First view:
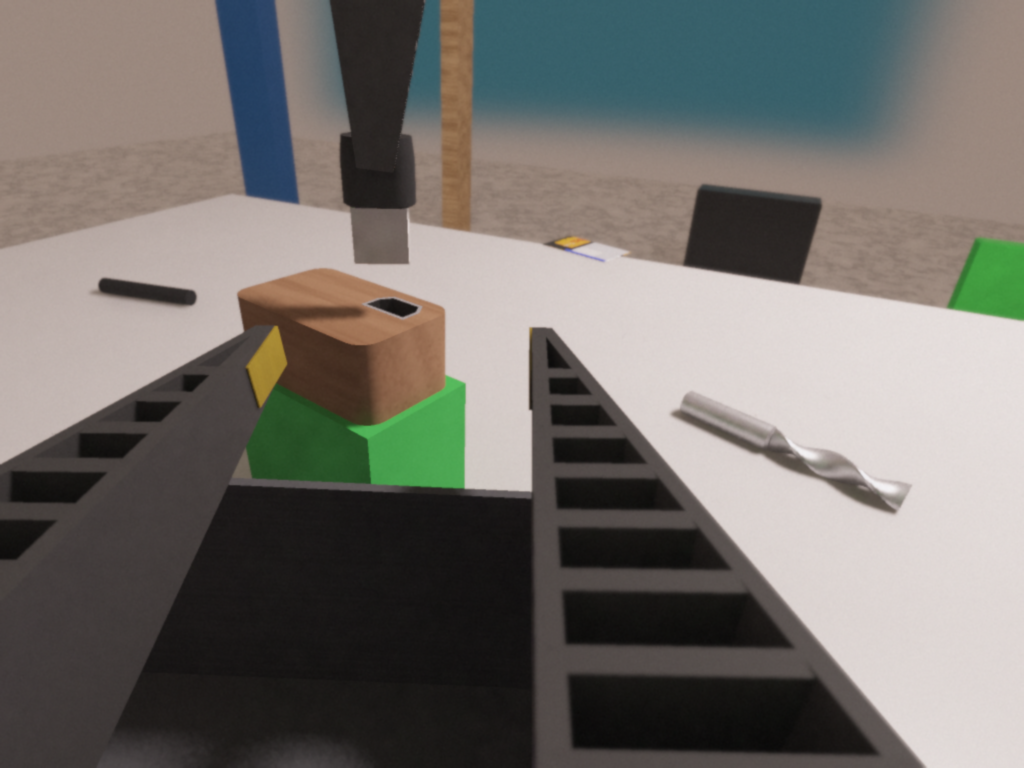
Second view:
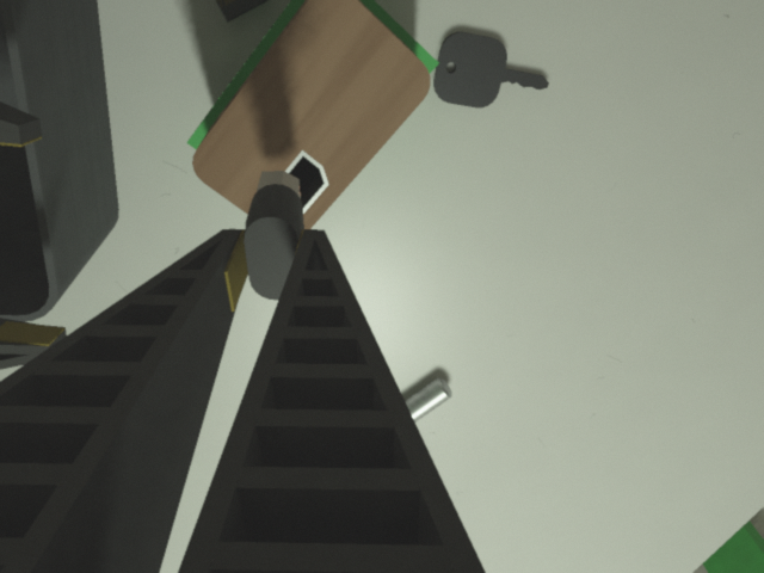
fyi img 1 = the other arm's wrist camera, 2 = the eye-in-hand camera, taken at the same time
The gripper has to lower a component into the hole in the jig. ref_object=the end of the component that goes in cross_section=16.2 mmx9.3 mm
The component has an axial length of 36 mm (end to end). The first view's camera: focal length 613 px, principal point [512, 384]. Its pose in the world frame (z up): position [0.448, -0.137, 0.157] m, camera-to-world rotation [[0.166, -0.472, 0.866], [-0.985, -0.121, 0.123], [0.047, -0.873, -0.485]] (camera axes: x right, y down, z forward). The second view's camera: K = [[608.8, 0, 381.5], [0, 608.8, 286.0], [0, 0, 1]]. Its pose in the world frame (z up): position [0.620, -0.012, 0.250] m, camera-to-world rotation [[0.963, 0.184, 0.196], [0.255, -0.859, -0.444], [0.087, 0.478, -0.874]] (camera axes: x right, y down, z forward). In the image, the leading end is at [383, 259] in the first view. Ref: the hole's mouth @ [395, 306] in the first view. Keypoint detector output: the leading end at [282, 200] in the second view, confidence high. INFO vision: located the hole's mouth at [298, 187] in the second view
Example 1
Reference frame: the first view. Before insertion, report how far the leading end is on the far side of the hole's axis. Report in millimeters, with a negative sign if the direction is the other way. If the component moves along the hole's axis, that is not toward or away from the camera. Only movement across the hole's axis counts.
-3.1

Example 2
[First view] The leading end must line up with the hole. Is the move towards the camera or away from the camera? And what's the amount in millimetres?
3.1 mm away

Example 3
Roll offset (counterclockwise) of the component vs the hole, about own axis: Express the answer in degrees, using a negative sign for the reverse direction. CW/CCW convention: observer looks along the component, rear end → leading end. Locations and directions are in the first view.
42

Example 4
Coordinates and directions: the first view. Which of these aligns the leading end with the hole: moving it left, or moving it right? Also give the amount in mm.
2.9 mm right

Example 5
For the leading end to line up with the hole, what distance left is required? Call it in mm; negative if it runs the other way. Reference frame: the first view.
-2.9

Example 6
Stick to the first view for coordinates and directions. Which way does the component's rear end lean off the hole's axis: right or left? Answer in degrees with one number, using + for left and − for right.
0

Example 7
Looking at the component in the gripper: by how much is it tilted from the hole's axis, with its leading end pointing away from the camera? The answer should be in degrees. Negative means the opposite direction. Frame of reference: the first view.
0

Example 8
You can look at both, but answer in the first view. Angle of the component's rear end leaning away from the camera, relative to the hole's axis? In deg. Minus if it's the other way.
0

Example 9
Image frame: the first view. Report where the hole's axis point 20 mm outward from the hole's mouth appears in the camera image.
[392, 246]

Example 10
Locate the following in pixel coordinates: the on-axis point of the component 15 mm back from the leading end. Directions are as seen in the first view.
[380, 210]

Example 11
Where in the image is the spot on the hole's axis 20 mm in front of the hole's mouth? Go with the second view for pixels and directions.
[296, 213]

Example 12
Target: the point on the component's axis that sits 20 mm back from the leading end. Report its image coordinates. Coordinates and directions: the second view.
[278, 230]

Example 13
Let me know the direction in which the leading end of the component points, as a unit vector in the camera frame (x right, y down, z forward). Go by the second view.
[-0.09, -0.48, 0.87]

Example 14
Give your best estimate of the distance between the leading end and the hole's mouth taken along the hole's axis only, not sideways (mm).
16.7

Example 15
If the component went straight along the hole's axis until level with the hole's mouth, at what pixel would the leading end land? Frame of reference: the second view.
[286, 179]

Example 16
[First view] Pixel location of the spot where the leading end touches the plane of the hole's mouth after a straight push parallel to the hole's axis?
[386, 310]
